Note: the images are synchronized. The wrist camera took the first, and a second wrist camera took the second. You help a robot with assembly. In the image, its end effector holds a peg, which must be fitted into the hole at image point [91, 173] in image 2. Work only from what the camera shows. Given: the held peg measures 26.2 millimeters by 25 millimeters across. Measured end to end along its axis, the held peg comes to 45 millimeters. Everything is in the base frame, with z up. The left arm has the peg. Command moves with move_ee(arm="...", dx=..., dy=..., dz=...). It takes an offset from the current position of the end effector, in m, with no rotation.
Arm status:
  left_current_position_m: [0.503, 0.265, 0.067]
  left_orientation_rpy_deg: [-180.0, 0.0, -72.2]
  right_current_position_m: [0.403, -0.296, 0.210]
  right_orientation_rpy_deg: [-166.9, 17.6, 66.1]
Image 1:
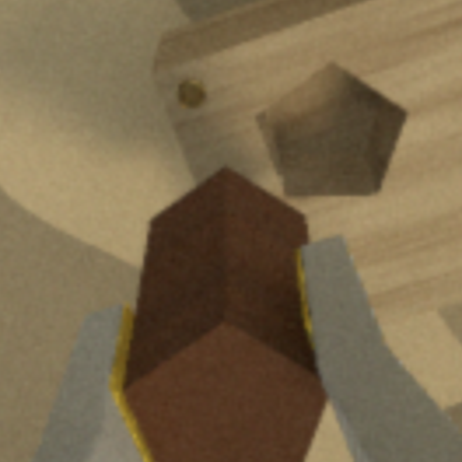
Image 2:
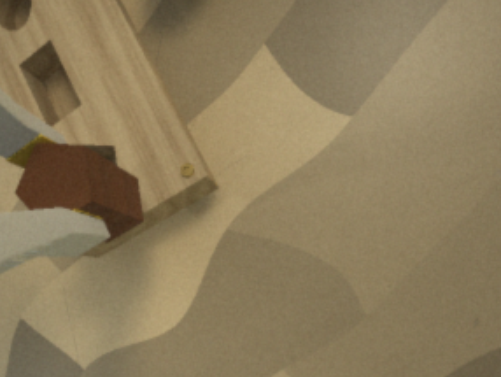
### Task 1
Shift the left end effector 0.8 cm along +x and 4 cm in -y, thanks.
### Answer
move_ee(arm="left", dx=0.008, dy=-0.040, dz=0.000)
